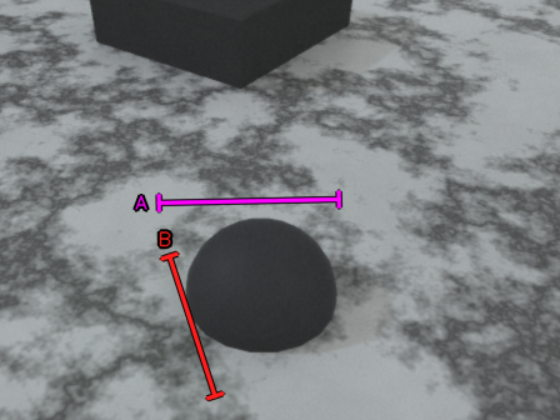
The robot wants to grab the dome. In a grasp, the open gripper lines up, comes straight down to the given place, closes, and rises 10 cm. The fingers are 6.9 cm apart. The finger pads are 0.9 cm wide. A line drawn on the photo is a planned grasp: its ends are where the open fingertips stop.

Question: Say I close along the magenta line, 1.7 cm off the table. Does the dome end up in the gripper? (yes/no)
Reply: no
